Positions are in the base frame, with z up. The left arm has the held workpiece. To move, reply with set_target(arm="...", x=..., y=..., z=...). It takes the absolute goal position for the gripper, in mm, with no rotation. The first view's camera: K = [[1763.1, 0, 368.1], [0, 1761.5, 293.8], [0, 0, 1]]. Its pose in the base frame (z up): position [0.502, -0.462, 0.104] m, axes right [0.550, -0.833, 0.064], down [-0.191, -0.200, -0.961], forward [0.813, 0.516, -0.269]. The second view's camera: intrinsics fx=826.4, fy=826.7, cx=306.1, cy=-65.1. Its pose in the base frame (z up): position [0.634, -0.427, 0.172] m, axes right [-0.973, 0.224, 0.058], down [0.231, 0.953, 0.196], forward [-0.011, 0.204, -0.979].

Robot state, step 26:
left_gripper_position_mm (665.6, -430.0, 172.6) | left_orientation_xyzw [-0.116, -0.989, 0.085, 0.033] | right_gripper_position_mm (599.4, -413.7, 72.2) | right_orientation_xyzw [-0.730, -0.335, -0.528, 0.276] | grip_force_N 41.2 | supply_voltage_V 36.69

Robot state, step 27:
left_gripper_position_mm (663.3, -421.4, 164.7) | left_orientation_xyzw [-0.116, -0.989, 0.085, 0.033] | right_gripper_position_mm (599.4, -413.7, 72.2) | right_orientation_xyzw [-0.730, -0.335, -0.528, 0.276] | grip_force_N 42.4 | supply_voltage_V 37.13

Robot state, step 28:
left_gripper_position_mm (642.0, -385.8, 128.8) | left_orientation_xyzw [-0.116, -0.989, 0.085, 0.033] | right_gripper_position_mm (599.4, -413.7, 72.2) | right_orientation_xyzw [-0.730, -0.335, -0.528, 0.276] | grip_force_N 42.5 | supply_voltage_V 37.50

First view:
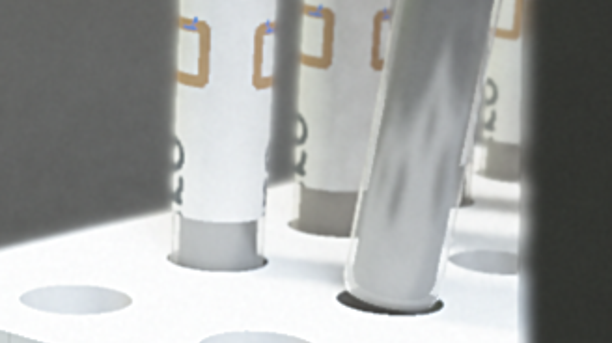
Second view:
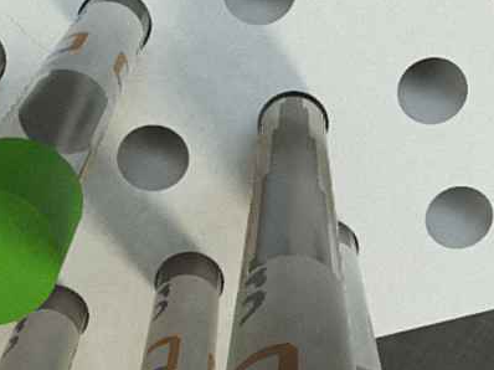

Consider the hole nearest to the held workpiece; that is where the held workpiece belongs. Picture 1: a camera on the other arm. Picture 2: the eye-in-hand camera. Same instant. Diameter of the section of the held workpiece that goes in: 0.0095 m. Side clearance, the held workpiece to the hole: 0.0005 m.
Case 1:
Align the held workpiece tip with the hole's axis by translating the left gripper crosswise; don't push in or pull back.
set_target(arm="left", x=642.0, y=-385.8, z=128.8)

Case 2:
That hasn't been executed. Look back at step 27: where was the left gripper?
(663.3, -421.4, 164.7)

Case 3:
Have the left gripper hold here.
set_target(arm="left", x=642.0, y=-385.8, z=128.8)
